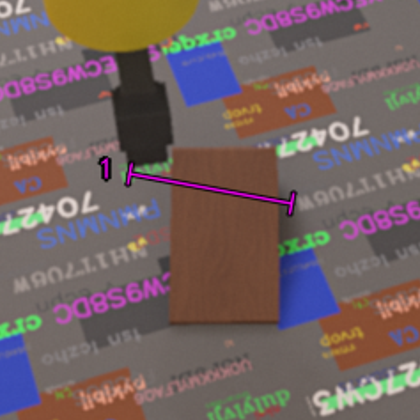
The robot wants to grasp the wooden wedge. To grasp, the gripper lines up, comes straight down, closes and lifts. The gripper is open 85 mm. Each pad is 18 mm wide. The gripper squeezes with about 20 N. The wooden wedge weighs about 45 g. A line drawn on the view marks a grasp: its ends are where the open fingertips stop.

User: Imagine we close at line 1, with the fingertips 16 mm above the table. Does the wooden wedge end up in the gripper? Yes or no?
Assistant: Yes
